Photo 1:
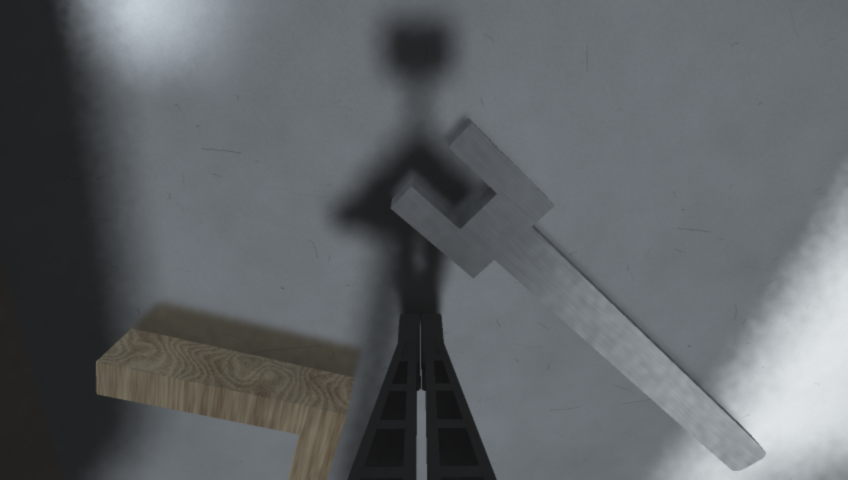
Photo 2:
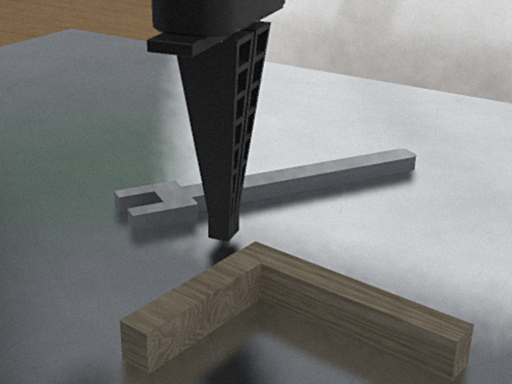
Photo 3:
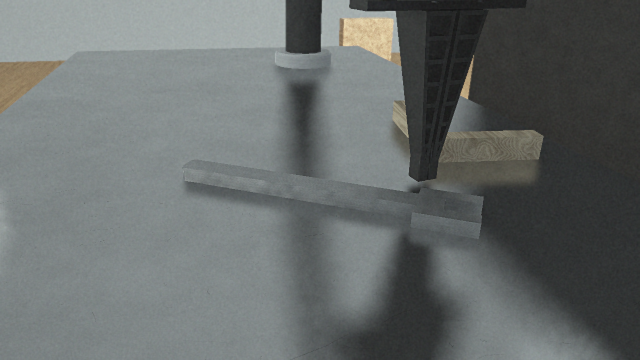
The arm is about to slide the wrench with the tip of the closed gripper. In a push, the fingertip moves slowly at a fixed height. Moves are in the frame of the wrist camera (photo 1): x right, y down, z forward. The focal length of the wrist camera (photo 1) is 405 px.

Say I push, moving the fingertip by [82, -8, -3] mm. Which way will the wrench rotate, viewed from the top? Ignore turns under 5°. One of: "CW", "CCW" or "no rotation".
CW

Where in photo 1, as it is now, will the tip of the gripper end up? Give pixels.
[625, 307]

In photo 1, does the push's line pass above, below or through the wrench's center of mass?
Above it

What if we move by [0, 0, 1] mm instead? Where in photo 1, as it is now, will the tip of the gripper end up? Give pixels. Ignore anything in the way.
[420, 326]

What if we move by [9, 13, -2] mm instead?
[443, 360]

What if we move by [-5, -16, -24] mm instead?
[406, 295]
